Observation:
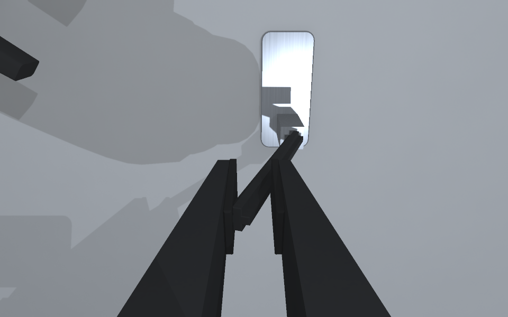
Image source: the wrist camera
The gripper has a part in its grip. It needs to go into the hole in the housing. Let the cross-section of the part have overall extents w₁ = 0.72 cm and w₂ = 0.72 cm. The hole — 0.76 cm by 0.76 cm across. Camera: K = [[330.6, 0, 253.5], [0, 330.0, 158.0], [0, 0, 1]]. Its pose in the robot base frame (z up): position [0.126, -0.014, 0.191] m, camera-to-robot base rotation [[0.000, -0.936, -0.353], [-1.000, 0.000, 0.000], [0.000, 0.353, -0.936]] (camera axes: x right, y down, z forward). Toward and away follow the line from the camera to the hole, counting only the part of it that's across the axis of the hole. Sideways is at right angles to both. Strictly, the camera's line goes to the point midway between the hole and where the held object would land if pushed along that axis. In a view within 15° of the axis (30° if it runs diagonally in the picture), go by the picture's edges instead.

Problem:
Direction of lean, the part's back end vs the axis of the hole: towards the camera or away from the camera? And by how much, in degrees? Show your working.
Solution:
Tip at (296, 137)
50 mm back along its center line: (269, 174)
If it were straight, that would be at (312, 179)
The difference has a component of 16.2 px towards the camera
At about 2.54 px/mm, that's 16.2 / 2.54 = 6.4 mm
Its back end leans asin(6.4 / 50) = 7° that way, so its tip points away from the camera
Answer: Towards, 7°

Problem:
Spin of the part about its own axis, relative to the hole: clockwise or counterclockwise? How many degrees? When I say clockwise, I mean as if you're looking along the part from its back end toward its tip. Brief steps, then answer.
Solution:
Across its tip, its midline runs from (288, 137) to (303, 138)
Matched to the hole, that would run from (288, 137) to (303, 138)
So it's rolled about 0°
Answer: 0°

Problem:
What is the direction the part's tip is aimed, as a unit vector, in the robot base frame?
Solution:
[-0.01, -0.31, -0.95]

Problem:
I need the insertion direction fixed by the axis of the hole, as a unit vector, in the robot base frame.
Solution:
[0.00, 0.00, -1.00]

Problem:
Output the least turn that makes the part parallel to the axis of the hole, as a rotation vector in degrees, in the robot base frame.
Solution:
[18, -1, 0]

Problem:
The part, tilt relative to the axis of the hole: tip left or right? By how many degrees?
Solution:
Right, 16°

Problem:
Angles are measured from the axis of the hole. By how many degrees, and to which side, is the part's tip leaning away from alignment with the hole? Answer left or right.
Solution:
16 degrees, right

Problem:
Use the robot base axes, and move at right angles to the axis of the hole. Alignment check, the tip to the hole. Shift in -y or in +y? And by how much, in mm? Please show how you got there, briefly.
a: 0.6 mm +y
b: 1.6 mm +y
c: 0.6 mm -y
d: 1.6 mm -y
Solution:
Move right ≈ -1.8 mm, along [0.38, -0.92, 0.00]
Move away from the camera ≈ 0.2 mm, along [-0.92, -0.38, 0.00]
y: -1.8 × -0.92 + 0.2 × -0.38 = 1.6 mm
Answer: b

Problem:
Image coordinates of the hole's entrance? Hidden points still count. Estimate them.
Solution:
(292, 138)

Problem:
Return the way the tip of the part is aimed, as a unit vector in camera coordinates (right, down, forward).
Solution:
[0.31, -0.32, 0.89]

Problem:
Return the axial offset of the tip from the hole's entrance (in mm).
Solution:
2.4 mm

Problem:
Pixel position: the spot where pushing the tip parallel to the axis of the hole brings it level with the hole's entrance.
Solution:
(295, 136)
